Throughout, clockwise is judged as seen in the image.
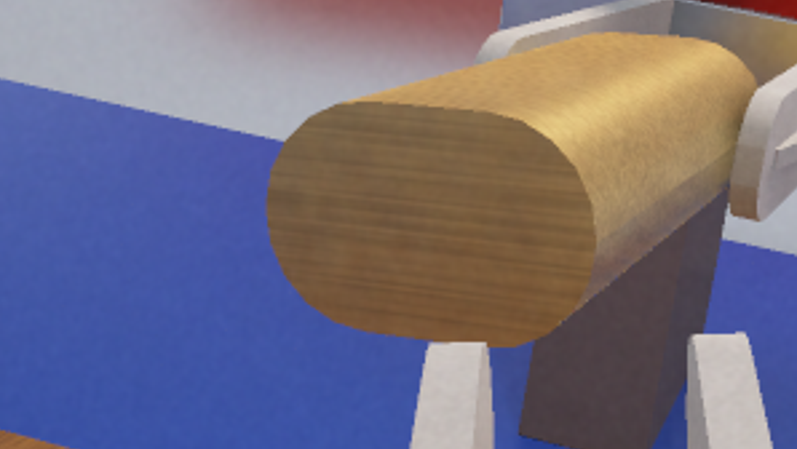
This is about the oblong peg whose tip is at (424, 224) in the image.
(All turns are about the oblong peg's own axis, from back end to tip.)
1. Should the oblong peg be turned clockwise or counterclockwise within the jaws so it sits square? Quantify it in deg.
8° clockwise
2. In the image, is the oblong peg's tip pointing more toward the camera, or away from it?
Toward
